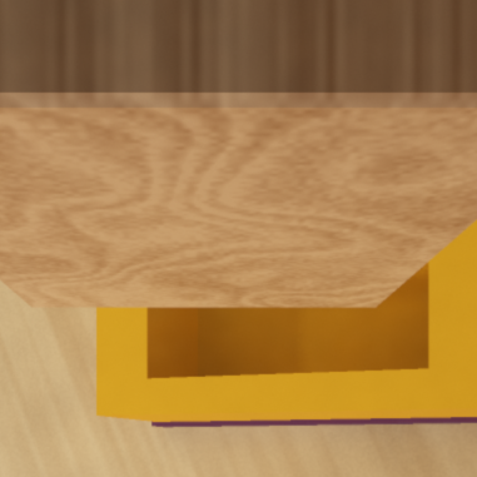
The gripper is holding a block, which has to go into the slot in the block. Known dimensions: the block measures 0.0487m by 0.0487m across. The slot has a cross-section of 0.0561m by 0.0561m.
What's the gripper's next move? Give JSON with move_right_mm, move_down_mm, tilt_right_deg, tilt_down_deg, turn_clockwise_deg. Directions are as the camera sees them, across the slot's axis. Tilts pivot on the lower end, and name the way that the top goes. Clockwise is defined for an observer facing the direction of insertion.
{"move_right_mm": -0.1, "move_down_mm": 1.3, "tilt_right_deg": -19, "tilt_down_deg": 0, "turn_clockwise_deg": 0}
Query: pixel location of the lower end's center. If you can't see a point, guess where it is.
(203, 136)
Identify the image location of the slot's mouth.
(279, 230)
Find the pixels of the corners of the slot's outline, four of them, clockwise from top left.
(147, 107), (428, 62), (428, 368), (147, 378)
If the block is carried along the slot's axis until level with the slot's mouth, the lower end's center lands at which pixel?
(279, 223)
